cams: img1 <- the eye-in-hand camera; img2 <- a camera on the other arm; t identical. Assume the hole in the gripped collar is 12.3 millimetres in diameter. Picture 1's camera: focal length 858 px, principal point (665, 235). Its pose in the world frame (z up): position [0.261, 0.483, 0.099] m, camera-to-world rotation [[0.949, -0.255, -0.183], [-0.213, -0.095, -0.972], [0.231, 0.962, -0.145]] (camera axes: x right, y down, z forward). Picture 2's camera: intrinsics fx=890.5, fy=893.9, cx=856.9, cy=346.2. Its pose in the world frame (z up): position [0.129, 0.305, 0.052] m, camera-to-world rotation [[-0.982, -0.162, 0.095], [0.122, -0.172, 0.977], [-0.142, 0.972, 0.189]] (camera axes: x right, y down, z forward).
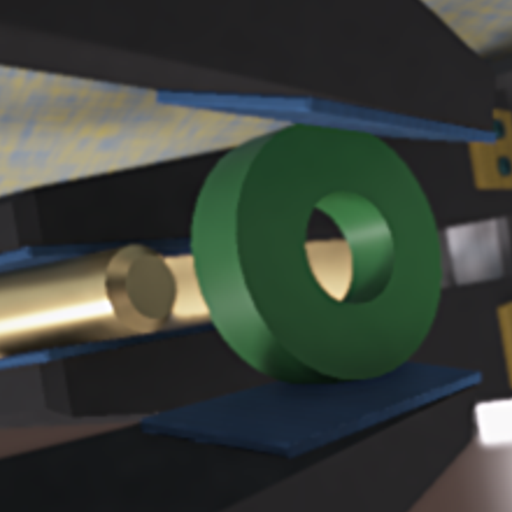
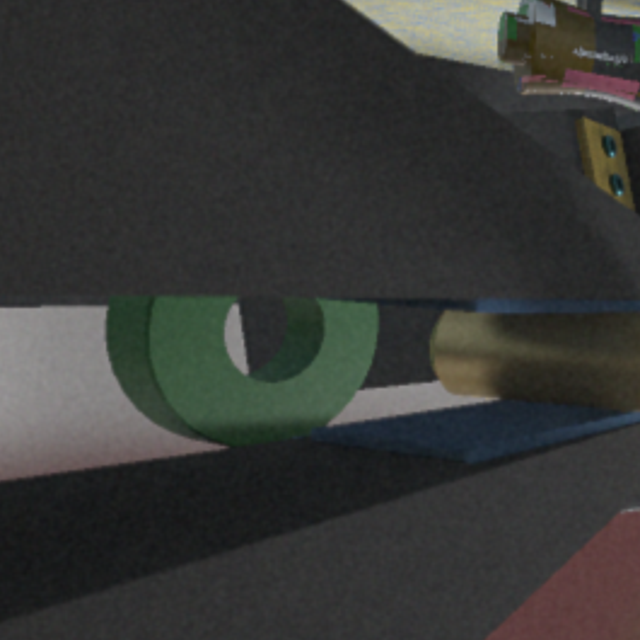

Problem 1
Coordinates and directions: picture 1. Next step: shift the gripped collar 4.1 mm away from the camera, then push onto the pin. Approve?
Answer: No. Swing the gripped collar's rear end 2 degrees down in the image and 14 degrees away from the camera, pivoting on its leading end. Then make that move, and push it straight on.
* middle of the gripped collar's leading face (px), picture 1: (308, 257)
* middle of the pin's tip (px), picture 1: (152, 286)
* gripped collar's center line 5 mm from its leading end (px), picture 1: (342, 249)
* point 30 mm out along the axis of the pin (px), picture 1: (377, 244)
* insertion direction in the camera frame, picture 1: [-0.97, 0.17, 0.20]
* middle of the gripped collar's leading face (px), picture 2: (277, 330)
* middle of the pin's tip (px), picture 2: (450, 345)
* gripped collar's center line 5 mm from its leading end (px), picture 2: (247, 326)
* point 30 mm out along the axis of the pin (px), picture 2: (201, 324)
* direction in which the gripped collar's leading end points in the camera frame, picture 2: [0.93, 0.11, -0.34]
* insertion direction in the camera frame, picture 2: [0.99, 0.08, -0.11]
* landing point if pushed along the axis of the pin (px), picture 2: (471, 346)
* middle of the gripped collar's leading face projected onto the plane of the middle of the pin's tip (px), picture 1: (125, 292)
